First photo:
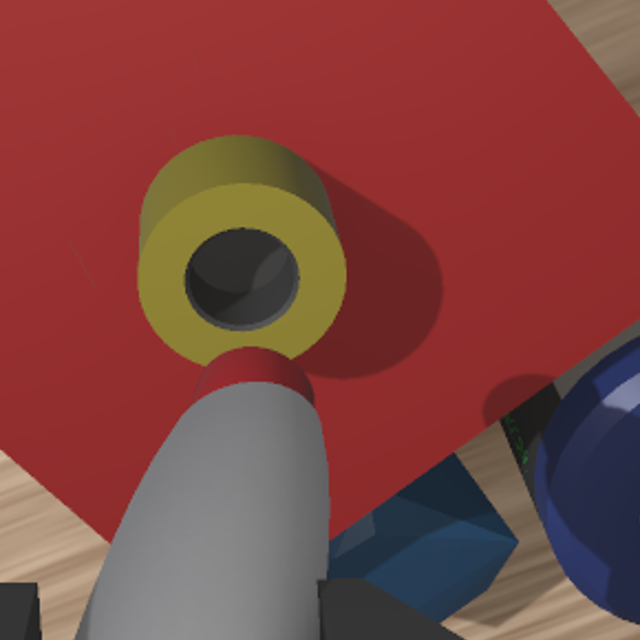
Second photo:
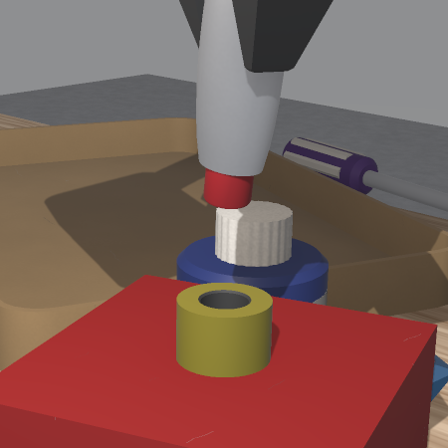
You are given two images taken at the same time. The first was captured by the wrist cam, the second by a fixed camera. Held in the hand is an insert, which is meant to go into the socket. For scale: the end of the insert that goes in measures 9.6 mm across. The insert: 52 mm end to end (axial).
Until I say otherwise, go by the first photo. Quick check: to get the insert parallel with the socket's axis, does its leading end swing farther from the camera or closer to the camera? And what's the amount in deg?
closer, 2°
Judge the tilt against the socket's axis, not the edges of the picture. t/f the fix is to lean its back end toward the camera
false
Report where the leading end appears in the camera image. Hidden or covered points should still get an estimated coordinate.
(255,396)
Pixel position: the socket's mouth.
(242,280)
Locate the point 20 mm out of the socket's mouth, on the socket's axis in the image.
(254,388)
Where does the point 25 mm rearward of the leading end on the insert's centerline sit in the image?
(208,590)
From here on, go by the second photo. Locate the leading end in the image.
(227,199)
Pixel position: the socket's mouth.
(224,299)
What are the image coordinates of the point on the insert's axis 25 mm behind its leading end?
(239,80)
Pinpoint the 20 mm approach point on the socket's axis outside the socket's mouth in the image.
(227,205)
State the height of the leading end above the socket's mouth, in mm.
21.4 mm
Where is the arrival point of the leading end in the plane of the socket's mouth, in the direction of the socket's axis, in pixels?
(224,299)
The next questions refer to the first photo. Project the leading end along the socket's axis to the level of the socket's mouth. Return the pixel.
(242,280)
